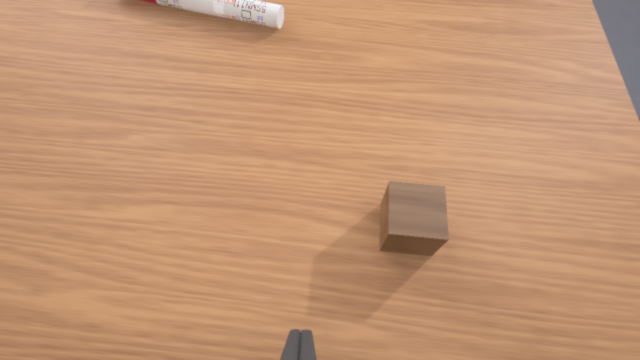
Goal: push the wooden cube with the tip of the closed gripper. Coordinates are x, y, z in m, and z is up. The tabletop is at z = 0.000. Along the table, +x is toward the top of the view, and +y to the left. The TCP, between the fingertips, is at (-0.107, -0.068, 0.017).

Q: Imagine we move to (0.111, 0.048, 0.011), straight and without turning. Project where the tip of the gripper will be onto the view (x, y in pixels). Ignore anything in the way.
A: (151, 15)

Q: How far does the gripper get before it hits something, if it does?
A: All the way

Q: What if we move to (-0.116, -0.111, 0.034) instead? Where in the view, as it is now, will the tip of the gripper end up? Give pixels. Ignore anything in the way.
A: (411, 358)
